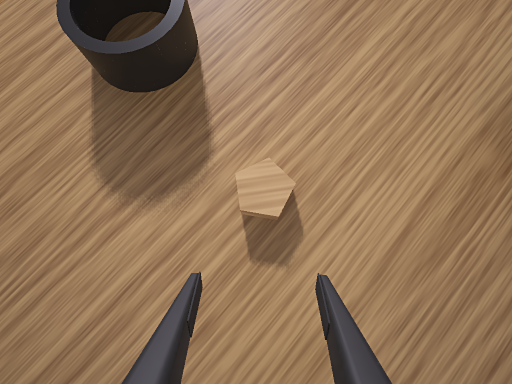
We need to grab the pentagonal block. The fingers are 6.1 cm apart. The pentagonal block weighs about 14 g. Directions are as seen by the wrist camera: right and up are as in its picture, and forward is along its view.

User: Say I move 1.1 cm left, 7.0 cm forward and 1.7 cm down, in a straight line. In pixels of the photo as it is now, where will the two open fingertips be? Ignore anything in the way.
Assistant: (204, 274) and (282, 275)

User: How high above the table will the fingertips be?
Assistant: -1.1 cm

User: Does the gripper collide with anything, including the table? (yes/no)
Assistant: yes

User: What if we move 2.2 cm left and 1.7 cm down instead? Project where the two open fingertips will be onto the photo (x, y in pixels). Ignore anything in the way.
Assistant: (161, 311) and (275, 313)

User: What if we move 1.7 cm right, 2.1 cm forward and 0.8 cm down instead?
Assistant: (235, 282) and (336, 283)
